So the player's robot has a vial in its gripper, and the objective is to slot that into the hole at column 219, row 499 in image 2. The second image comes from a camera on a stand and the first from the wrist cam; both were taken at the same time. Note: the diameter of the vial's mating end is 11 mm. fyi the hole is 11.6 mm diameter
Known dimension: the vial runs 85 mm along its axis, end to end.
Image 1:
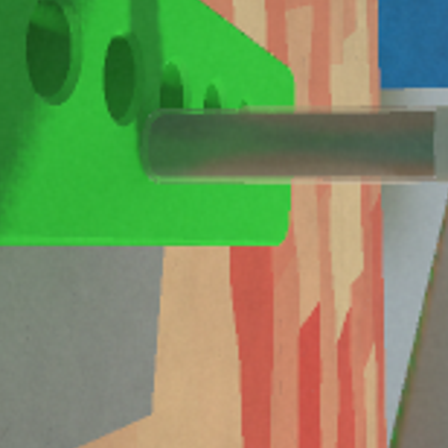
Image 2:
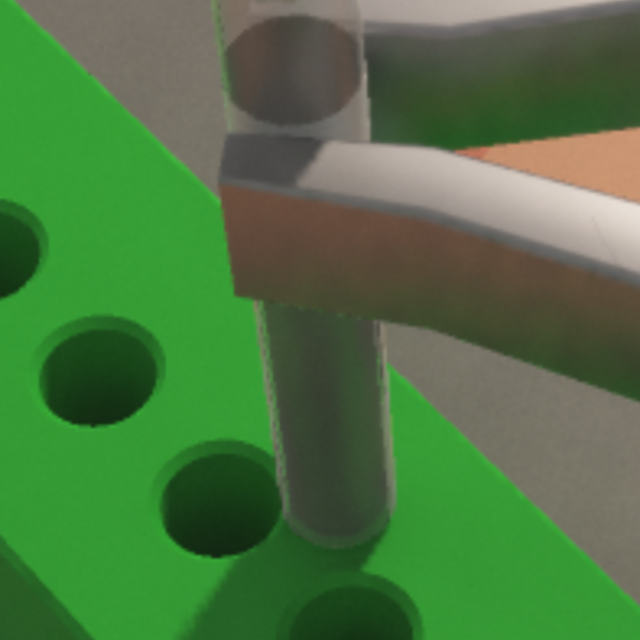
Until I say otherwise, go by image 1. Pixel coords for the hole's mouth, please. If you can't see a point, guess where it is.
x=176, y=98
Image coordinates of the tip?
x=153, y=145
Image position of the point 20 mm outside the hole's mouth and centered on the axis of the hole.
x=301, y=97
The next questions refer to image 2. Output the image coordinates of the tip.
x=339, y=503
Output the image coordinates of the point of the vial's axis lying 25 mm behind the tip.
x=323, y=354
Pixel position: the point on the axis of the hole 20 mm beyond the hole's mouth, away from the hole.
x=199, y=382
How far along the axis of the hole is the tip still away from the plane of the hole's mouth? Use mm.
0 mm
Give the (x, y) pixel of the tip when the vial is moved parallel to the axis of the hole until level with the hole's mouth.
x=339, y=504
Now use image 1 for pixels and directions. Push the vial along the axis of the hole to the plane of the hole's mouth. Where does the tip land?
x=152, y=145
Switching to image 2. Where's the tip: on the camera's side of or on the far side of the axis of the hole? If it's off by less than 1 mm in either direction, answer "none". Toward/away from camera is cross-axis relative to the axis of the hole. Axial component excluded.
camera's side
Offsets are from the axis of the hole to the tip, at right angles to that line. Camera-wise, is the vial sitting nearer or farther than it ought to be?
nearer
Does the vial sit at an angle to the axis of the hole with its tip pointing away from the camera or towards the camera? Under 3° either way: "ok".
ok
